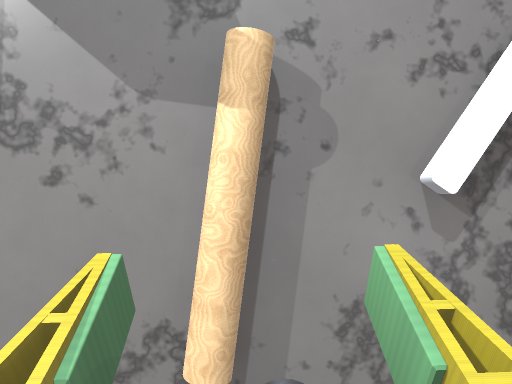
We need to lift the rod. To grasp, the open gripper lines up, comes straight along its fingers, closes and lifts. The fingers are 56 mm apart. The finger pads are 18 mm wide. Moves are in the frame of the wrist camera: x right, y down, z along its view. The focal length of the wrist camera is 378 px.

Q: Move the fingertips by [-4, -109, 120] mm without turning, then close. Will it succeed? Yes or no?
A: No
